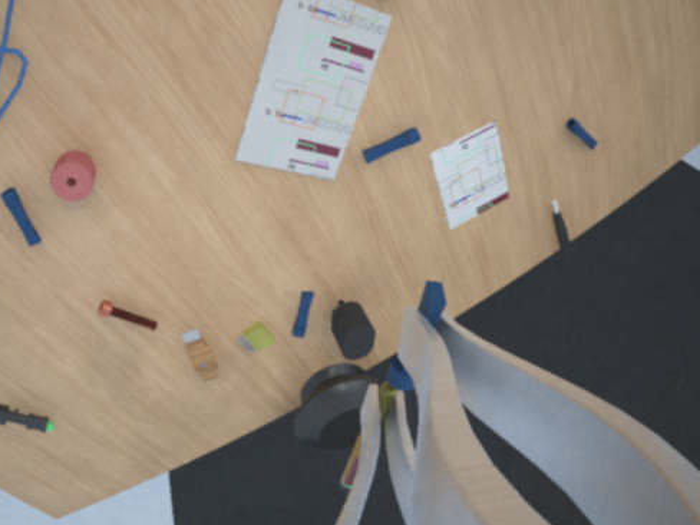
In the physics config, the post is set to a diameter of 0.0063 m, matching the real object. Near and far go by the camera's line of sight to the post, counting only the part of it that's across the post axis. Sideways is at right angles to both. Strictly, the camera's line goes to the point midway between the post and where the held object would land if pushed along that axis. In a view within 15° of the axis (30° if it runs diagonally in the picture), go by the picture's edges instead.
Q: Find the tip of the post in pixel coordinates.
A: (390, 386)
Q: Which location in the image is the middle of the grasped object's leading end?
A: (401, 378)
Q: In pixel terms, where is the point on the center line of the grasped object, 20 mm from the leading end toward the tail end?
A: (416, 342)
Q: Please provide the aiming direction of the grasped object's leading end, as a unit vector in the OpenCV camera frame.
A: [-0.01, 0.73, 0.68]
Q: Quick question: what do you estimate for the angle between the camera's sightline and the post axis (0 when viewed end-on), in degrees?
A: 38°
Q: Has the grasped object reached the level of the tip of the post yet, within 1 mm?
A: no
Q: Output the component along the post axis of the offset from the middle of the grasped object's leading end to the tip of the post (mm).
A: 5.4 mm
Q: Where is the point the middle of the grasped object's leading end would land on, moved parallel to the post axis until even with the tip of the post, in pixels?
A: (398, 387)
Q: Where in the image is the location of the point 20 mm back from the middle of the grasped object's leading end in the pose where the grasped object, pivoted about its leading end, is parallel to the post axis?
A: (416, 342)
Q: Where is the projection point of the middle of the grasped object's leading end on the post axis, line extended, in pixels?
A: (394, 377)
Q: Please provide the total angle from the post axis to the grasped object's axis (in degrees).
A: 0°
